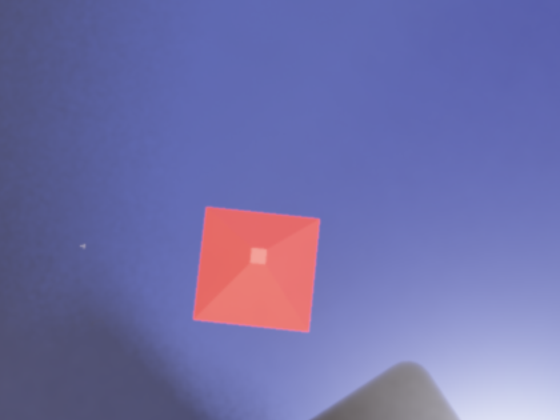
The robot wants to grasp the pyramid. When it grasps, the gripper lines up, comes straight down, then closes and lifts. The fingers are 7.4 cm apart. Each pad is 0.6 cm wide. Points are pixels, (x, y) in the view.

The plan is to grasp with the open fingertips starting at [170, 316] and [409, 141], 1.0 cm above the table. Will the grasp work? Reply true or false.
false
